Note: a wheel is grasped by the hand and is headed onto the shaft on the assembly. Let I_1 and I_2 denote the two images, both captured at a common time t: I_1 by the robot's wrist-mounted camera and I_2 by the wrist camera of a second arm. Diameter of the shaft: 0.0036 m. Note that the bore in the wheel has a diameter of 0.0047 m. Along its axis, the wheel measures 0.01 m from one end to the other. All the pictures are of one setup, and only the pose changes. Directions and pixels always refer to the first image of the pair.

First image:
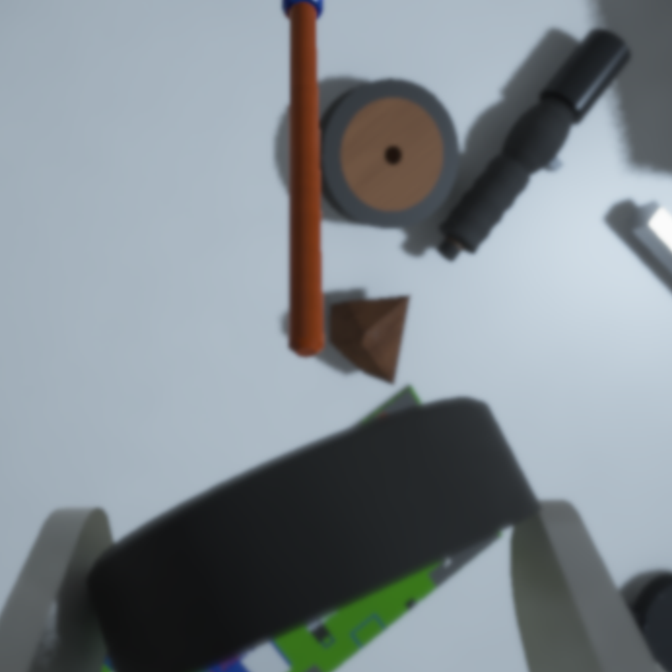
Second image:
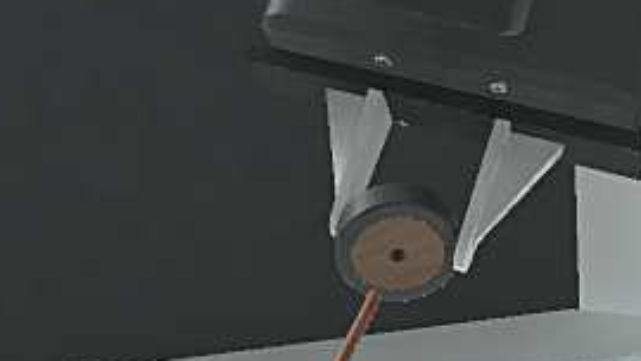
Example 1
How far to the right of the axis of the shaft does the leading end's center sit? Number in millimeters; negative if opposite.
-1.2
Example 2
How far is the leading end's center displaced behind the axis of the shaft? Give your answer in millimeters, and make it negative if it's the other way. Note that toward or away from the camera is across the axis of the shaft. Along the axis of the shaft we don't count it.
-1.7
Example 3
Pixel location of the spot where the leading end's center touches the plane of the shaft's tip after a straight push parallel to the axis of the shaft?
(293,344)

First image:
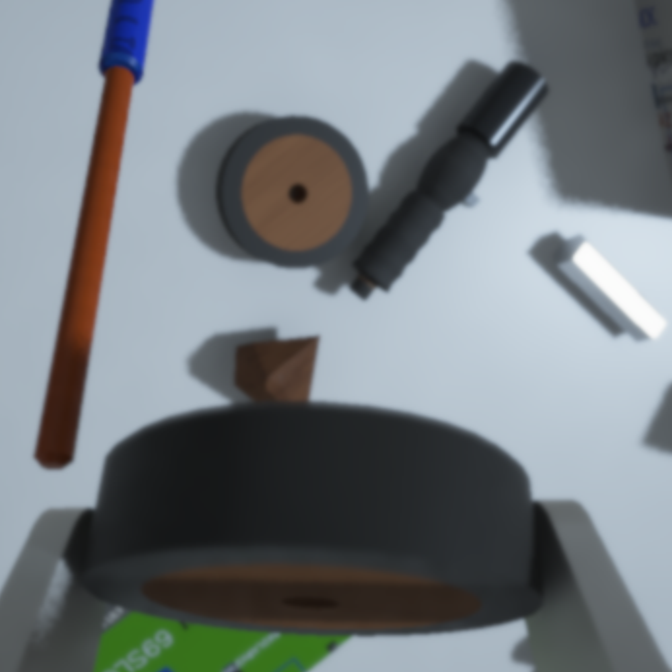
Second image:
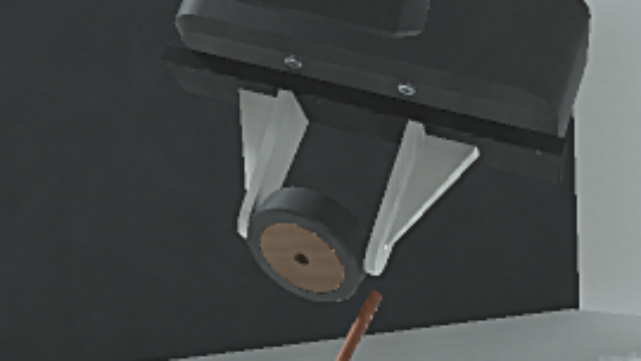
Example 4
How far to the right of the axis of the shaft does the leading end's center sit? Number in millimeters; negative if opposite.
23.1
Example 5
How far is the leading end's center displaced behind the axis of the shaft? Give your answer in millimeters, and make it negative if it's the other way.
-6.3
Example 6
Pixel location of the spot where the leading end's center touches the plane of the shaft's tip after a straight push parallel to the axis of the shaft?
(315,454)

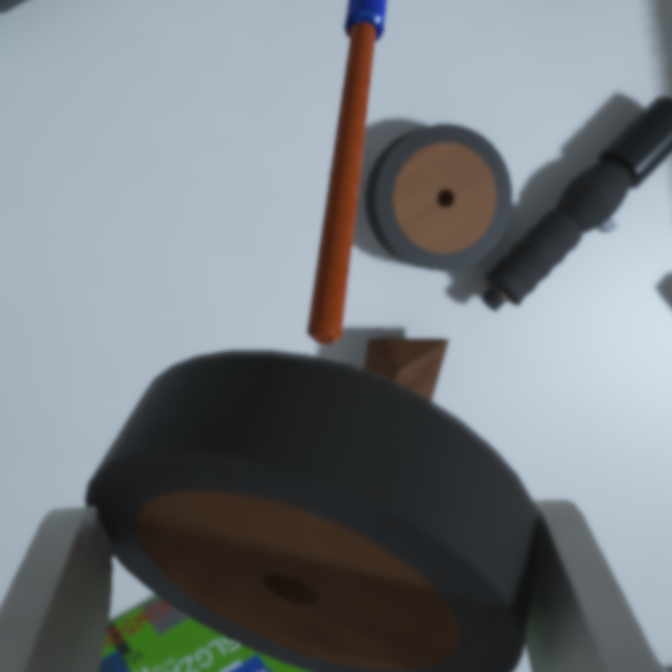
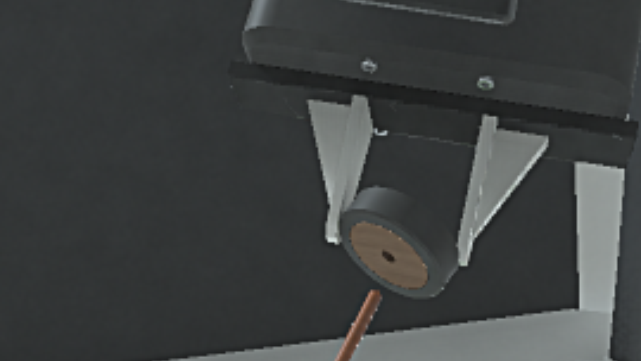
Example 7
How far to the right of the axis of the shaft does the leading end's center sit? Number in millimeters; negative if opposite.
2.2
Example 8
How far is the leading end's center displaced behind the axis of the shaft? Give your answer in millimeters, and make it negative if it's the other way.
0.8
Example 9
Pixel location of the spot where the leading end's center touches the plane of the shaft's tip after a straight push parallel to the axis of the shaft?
(344,346)

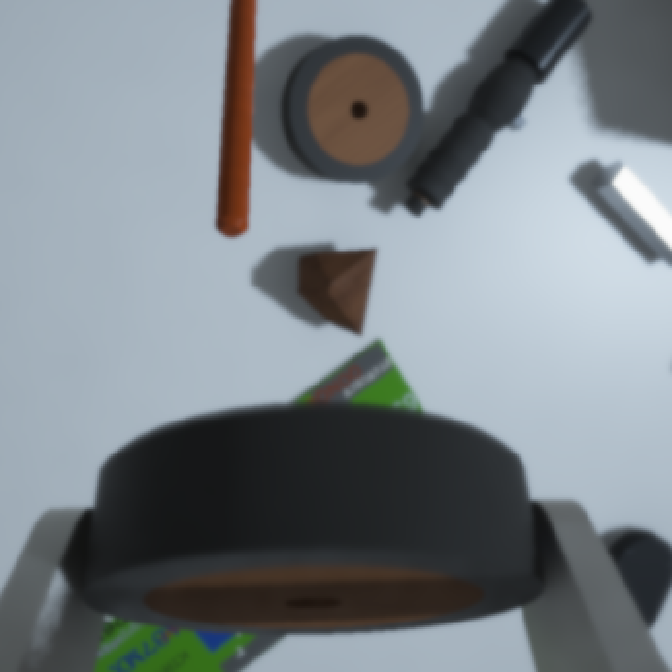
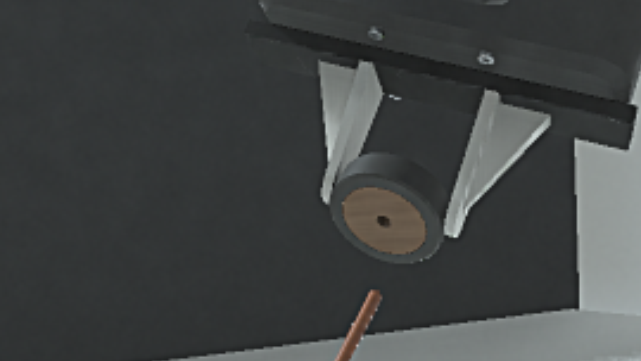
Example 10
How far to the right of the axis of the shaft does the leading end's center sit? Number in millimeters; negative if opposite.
8.2
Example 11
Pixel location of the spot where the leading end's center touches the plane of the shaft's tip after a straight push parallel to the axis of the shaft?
(309,233)

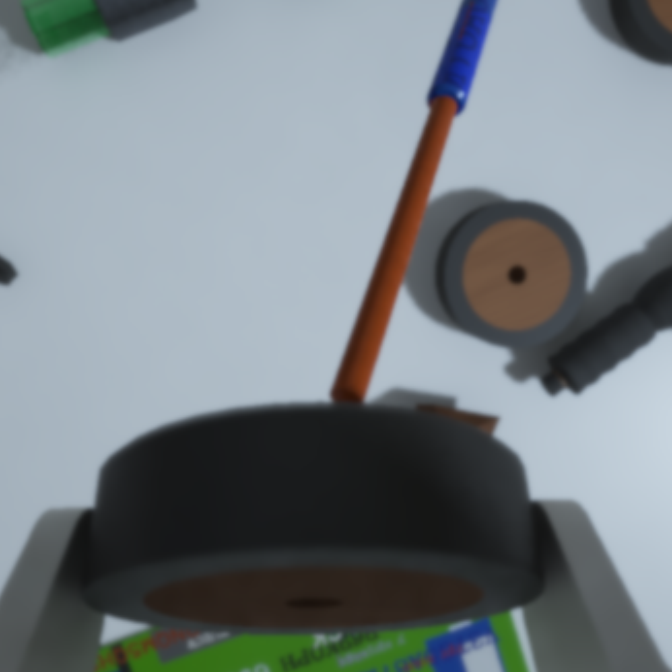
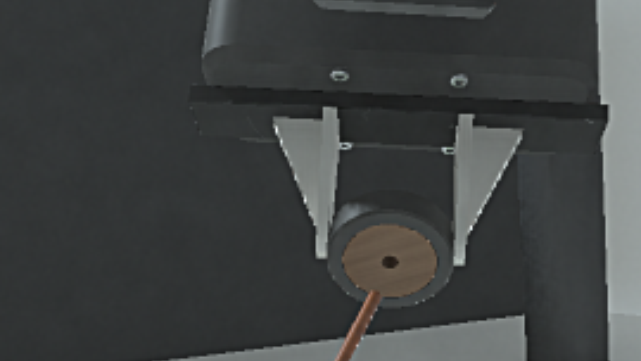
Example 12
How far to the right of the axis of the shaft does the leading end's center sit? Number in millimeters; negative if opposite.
-0.5
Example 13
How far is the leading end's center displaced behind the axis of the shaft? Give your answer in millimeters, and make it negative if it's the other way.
-2.5
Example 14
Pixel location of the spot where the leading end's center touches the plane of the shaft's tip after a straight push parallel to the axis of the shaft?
(343,390)
